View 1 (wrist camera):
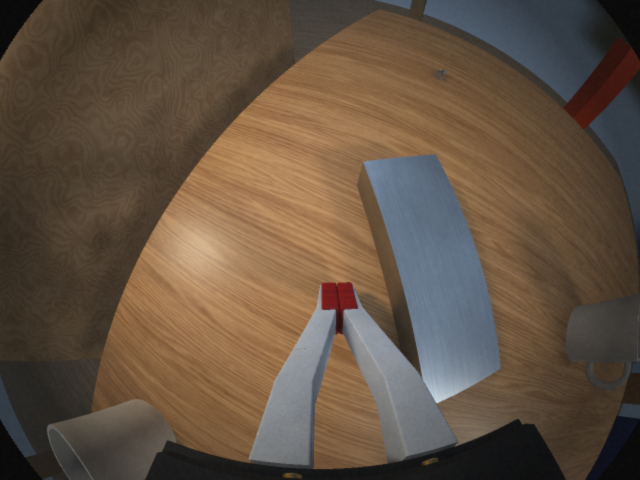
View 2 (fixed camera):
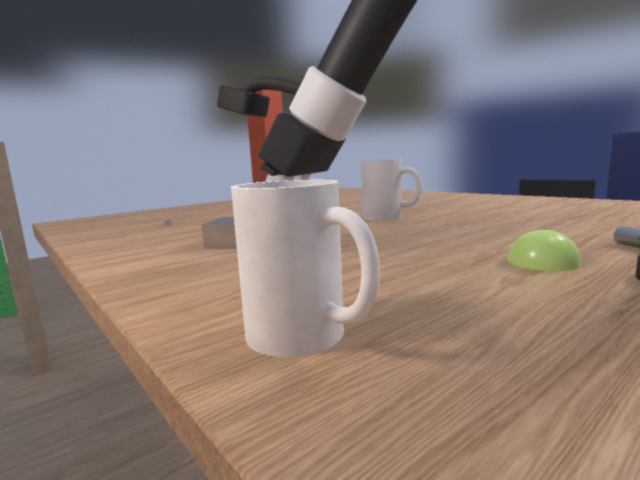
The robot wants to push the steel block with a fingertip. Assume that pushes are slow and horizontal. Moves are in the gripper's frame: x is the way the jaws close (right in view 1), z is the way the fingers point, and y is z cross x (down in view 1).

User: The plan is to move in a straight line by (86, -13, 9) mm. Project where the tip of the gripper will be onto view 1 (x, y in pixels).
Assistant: (448, 268)

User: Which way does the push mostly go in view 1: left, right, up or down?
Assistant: right

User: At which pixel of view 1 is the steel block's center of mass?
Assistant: (432, 272)

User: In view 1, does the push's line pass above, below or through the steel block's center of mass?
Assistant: Through it

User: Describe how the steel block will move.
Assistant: It slides along with almost no turn.

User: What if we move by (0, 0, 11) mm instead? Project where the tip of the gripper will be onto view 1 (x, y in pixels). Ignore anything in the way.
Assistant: (335, 286)

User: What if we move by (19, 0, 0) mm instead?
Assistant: (363, 294)

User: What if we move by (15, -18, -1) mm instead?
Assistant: (361, 271)

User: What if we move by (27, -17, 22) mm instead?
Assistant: (371, 258)

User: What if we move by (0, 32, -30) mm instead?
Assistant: (337, 360)

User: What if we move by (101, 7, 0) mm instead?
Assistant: (463, 294)

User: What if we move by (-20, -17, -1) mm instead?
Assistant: (305, 272)
